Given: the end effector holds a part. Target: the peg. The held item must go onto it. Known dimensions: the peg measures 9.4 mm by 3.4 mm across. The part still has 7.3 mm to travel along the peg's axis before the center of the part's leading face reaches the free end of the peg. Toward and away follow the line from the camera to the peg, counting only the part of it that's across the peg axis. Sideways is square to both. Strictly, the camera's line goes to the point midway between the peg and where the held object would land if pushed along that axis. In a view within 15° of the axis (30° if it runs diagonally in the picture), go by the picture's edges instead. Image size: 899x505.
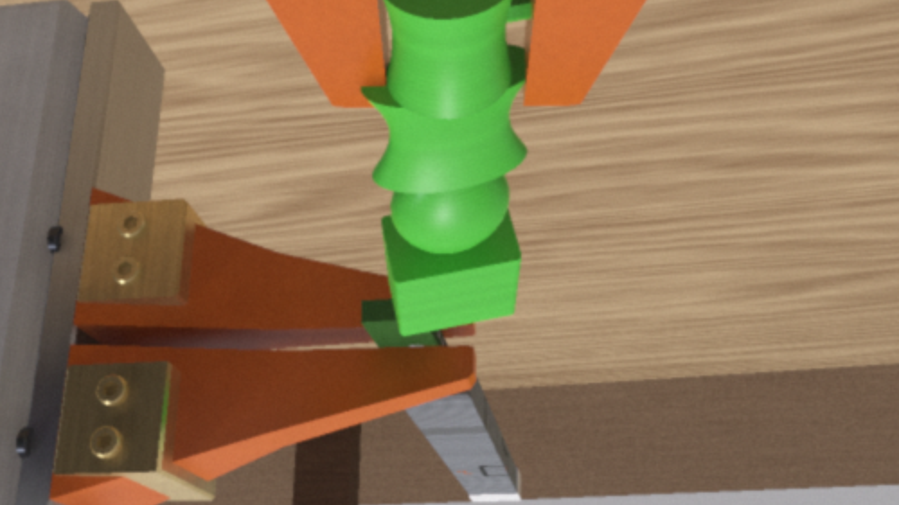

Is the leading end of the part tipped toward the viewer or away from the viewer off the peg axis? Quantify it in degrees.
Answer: Toward, 2°

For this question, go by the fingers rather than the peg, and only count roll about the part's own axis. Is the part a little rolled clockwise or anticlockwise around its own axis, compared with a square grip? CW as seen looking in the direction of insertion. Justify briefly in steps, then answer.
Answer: Across its leading end, its midline runs from (394, 306) to (507, 284)
Square in the fingers, that would run from (393, 295) to (508, 295)
So it's rolled about 12° anticlockwise
So: Anticlockwise

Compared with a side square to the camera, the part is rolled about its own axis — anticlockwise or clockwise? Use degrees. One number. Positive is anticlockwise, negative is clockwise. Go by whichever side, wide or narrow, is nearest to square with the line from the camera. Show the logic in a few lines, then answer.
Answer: Across its leading end, its midline runs from (394, 306) to (507, 284)
Square to the camera, that would run from (393, 295) to (508, 294)
So it's rolled about 12° anticlockwise
So: +12

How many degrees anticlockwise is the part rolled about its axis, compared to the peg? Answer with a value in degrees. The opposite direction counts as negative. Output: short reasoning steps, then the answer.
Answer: Across its leading end, its midline runs from (394, 306) to (507, 284)
Matched to the peg, that would run from (393, 295) to (508, 295)
So it's rolled about 12° anticlockwise
So: +12

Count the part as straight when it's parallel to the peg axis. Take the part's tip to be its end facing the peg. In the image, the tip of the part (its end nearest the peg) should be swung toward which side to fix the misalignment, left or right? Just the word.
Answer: right

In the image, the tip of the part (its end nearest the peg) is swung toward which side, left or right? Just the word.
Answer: left

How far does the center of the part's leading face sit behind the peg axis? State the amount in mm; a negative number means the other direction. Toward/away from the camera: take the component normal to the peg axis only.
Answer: -5.3

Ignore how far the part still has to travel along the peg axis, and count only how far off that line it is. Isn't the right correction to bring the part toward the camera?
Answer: No

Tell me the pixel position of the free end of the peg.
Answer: (392, 309)

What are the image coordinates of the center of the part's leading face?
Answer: (450, 295)

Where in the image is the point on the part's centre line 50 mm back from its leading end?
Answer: (448, 21)

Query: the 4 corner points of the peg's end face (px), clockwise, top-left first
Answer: (361, 300), (424, 296), (424, 318), (360, 322)

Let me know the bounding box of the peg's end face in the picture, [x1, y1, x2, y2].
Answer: [360, 296, 424, 322]

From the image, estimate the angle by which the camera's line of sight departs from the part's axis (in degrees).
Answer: 28°

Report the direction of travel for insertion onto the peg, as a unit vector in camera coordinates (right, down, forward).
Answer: [0.19, 0.33, 0.93]

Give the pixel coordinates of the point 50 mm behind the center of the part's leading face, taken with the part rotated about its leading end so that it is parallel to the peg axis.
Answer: (360, 75)

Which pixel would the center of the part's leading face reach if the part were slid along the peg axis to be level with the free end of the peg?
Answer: (458, 314)
